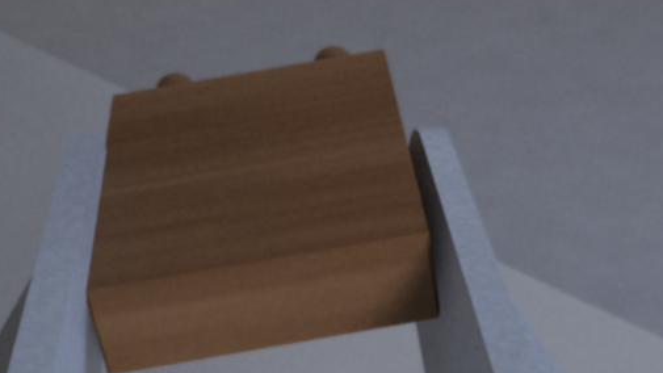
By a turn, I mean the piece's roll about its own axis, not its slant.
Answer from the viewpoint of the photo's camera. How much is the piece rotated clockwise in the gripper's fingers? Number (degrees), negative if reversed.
-10
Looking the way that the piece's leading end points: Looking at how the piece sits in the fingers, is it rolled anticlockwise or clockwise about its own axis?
Anticlockwise
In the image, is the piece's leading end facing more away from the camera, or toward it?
Away
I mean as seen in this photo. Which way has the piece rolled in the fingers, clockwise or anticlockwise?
Anticlockwise
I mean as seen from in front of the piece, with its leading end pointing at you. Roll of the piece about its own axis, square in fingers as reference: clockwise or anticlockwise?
Clockwise
